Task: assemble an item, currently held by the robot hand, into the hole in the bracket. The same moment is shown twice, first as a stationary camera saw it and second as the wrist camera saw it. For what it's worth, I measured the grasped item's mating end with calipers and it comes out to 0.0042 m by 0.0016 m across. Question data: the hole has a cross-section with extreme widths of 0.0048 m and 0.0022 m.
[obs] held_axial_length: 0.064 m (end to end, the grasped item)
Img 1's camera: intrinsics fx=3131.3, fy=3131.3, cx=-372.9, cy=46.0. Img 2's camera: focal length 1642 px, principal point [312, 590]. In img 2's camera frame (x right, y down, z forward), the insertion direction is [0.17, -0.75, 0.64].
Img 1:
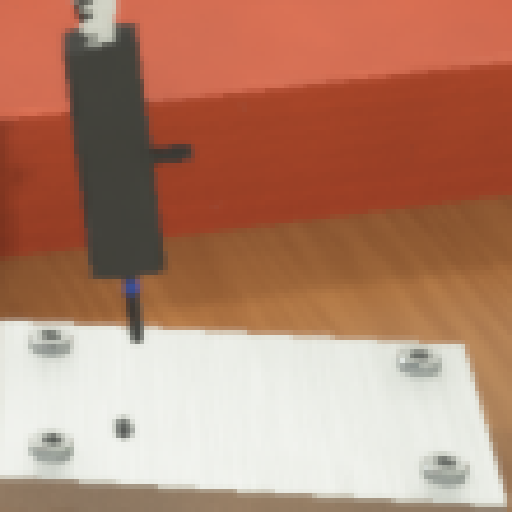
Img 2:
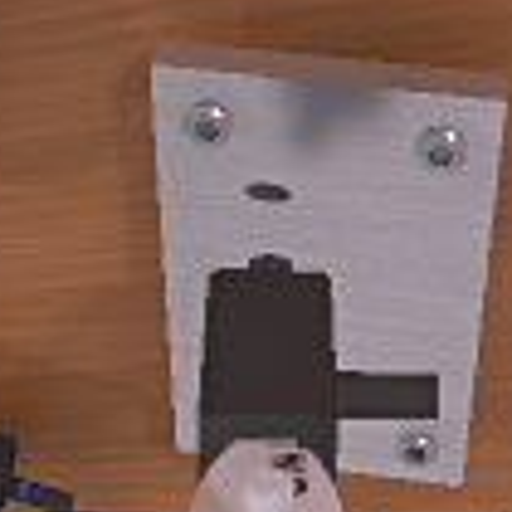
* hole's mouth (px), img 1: [123, 428]
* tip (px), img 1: [137, 339]
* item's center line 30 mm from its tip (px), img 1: [102, 60]
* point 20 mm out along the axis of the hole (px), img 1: [135, 257]
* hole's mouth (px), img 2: [267, 192]
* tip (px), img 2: [269, 261]
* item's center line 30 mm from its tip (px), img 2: [267, 437]
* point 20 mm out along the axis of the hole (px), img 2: [228, 321]
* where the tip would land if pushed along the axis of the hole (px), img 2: [287, 202]
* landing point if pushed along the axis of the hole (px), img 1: [131, 419]
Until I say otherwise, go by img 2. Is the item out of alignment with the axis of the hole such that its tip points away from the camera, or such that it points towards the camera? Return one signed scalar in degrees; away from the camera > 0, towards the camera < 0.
12
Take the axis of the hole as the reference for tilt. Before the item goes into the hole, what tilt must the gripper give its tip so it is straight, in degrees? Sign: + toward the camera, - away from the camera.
+12°
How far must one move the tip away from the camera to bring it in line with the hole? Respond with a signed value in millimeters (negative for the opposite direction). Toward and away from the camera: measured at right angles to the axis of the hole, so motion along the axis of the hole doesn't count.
-0.4
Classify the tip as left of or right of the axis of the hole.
right
